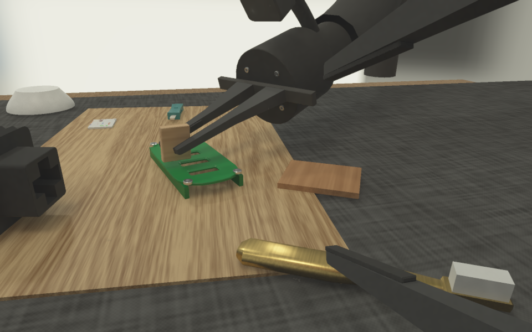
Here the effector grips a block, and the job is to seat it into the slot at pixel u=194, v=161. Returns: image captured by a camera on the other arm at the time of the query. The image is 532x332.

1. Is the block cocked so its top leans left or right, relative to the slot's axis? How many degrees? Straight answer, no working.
right, 1°
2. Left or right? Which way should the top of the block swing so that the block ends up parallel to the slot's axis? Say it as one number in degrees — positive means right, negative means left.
-1
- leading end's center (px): [176, 159]
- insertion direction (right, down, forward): [-0.01, 0.92, 0.38]
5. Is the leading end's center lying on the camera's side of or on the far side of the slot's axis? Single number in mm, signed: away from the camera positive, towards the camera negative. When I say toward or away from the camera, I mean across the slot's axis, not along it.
-3.5
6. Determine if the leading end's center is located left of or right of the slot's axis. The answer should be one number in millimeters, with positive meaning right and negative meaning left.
-13.1
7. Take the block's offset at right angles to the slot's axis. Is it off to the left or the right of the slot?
left
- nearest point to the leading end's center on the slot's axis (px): [194, 156]
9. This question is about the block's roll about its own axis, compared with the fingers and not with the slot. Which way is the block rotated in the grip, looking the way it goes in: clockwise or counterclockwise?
clockwise
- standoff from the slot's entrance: 4.2 mm
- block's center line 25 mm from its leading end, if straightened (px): [173, 126]
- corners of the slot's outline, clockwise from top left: [179, 162], [206, 157], [209, 160], [182, 165]
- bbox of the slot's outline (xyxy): [179, 157, 209, 165]
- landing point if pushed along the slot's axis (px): [176, 164]
